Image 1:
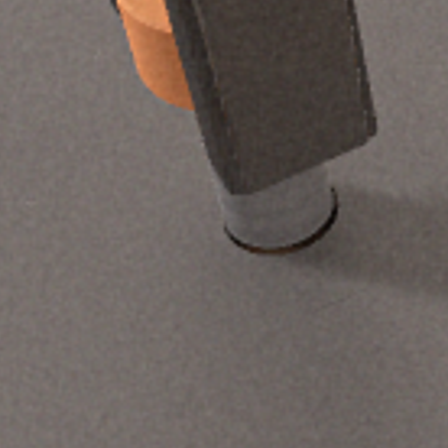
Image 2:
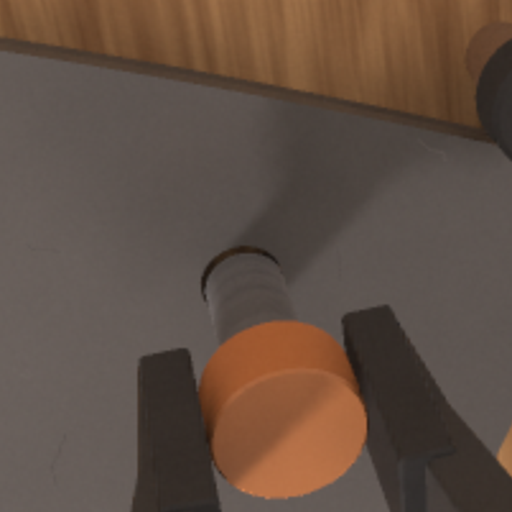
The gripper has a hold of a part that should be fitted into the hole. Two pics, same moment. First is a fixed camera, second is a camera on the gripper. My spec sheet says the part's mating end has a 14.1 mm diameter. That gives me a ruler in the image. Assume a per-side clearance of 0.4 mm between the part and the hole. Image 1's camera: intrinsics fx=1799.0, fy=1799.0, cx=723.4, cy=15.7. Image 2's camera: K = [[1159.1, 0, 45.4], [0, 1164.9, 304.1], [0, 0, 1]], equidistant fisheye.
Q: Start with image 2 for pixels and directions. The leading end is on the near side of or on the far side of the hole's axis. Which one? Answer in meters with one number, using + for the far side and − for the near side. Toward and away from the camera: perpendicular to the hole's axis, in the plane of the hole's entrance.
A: 0.0003
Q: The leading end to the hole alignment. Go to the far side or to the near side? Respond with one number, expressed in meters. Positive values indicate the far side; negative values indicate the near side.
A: -0.0003
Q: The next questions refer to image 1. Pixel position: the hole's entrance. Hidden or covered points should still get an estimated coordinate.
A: [281, 211]
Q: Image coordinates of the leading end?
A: [278, 206]
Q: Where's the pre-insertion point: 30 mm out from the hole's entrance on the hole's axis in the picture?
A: [241, 46]
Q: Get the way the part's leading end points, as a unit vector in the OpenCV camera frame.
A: [-0.01, 0.74, 0.68]
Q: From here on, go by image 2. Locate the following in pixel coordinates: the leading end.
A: [244, 288]
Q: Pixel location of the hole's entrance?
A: [242, 283]
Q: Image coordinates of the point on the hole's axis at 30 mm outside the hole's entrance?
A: [271, 381]
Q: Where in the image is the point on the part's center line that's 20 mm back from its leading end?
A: [264, 351]
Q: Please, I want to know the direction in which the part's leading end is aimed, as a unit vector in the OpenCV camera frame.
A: [-0.02, -0.52, 0.85]
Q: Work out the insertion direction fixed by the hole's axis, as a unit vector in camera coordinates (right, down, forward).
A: [-0.01, -0.53, 0.85]
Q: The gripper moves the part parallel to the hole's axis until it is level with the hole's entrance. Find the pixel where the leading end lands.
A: [243, 283]
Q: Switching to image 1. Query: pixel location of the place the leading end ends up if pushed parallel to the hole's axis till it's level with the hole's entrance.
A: [280, 213]
